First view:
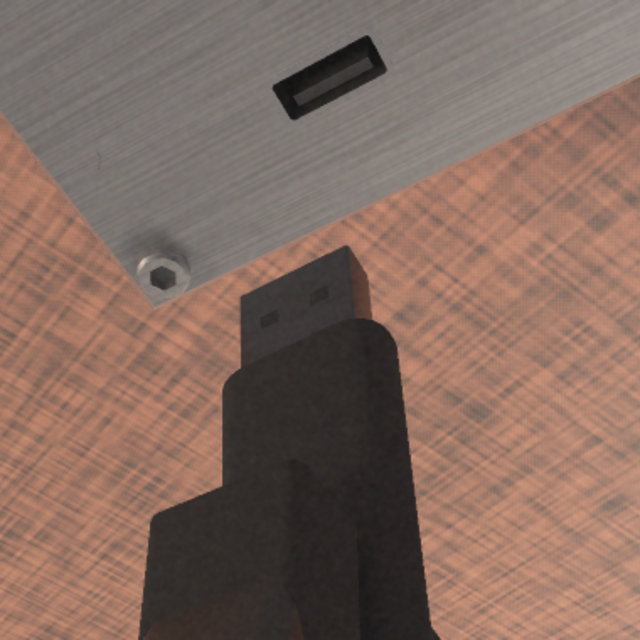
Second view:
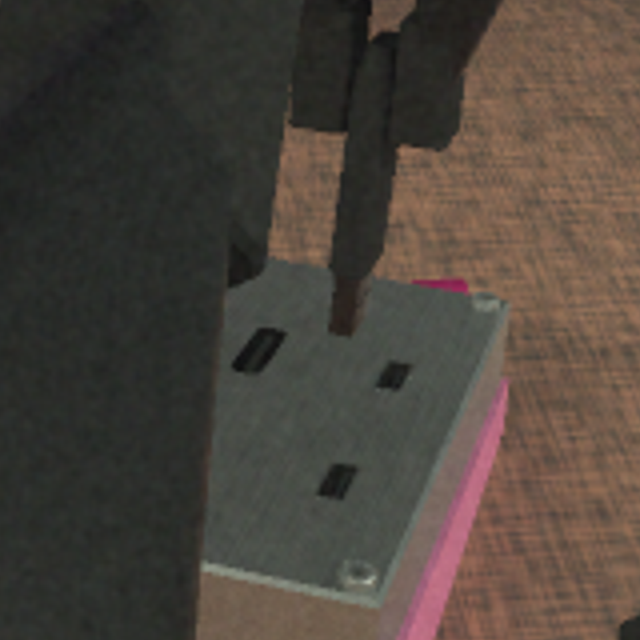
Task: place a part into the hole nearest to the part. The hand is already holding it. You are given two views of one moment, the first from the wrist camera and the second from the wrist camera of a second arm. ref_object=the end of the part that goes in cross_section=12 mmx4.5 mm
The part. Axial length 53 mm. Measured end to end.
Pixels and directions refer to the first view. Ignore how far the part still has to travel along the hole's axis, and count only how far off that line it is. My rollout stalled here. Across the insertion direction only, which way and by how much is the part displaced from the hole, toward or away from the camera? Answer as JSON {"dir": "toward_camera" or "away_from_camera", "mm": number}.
{"dir": "away_from_camera", "mm": 1.8}
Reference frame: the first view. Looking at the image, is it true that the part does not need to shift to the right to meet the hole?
No
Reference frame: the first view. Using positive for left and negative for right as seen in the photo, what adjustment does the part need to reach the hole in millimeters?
-2.8 mm
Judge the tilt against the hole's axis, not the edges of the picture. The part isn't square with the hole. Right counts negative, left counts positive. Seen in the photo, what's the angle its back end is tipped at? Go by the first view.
-2°
